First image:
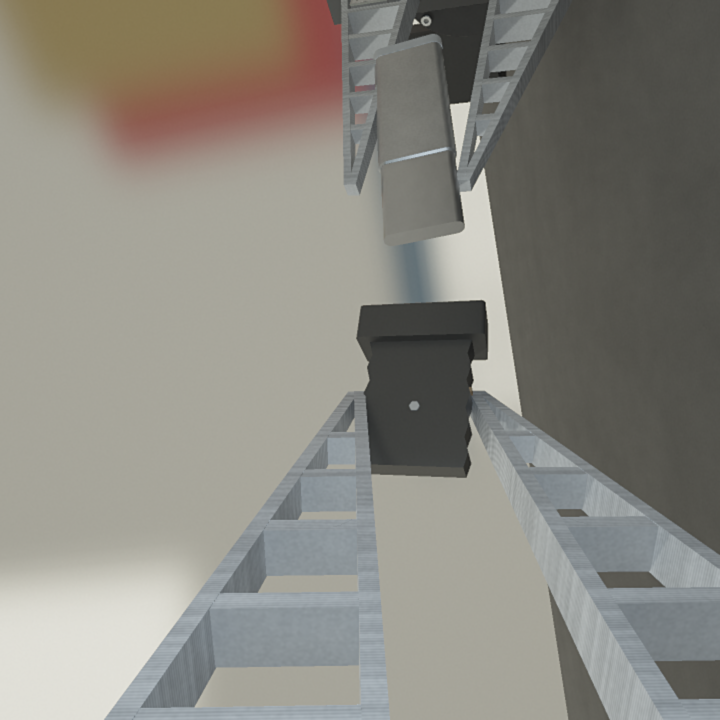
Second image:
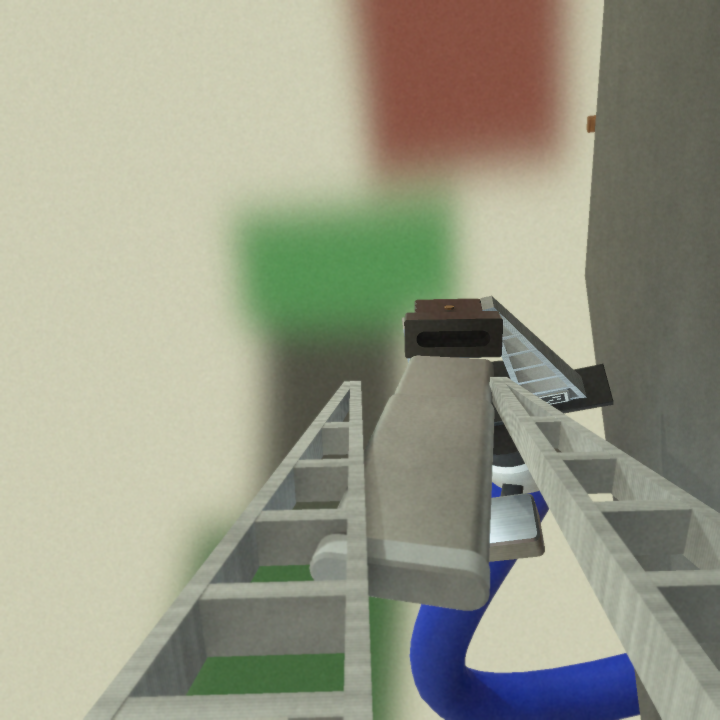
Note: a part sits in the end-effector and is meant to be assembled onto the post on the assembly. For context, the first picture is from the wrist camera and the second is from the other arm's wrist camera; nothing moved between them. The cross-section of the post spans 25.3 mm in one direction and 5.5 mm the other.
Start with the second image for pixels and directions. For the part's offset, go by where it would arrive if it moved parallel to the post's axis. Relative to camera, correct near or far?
Near

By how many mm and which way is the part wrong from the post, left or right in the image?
1.4 mm left

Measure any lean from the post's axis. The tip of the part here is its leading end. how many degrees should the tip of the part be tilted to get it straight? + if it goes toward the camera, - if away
-2°

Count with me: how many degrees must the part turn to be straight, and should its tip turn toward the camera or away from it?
2 degrees, away from the camera.

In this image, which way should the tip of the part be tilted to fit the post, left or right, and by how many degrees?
Left, 8 degrees

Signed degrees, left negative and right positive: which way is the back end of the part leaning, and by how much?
-8°
